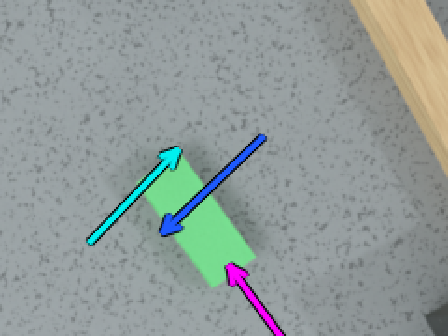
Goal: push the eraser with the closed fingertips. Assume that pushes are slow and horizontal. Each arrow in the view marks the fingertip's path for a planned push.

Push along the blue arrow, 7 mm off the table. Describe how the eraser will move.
It slides, and turns counterclockwise by about 45° (seen from above).
